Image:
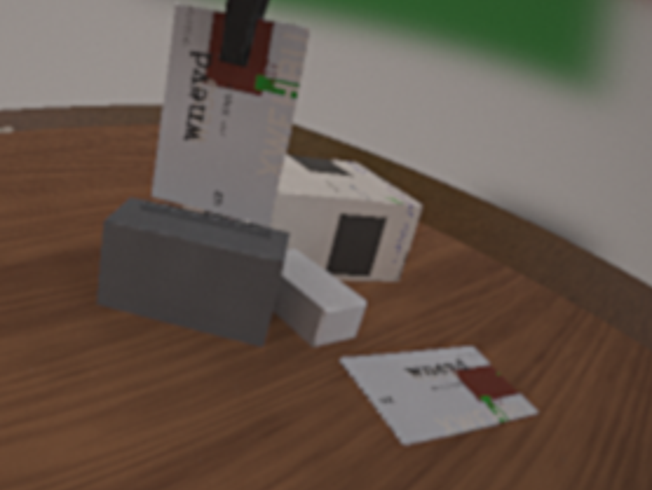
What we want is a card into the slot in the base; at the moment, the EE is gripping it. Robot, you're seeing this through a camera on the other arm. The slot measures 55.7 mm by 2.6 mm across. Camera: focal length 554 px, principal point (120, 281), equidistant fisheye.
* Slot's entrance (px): (206, 215)
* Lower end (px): (209, 211)
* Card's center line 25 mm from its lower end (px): (218, 158)
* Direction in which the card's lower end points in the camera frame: [-0.09, 0.84, 0.54]
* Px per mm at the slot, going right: 2.3
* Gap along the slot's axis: 1 mm
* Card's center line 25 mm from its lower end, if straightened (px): (218, 156)
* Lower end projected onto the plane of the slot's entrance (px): (209, 213)
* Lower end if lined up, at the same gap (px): (207, 212)
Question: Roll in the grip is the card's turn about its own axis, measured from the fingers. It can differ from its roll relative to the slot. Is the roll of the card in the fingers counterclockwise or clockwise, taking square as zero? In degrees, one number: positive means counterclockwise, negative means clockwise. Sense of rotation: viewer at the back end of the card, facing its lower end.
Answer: -1
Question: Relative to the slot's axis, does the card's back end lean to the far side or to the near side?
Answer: Near side
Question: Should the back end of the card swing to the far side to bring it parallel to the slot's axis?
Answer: Yes
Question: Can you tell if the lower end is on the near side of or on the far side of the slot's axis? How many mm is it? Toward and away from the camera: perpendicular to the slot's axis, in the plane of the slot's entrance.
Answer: Can't tell exactly from this view: somewhere between 0 mm and 13 mm to the far side. A closer look or another angle would help.
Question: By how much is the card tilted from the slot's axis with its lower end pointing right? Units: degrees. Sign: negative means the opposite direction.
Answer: -1
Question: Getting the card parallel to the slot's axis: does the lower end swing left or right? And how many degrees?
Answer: 1° right
